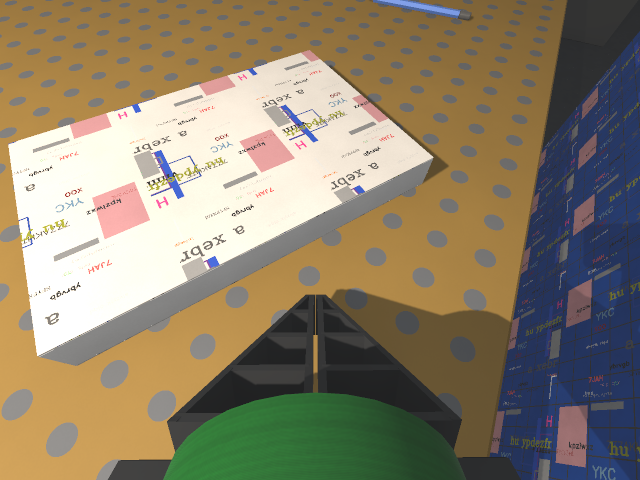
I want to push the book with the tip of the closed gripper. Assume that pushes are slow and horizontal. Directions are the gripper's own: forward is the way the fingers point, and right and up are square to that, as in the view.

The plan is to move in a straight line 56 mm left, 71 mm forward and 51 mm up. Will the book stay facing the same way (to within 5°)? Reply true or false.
true

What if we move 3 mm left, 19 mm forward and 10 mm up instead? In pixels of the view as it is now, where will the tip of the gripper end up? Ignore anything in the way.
[309, 267]

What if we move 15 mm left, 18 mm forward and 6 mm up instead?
[287, 274]
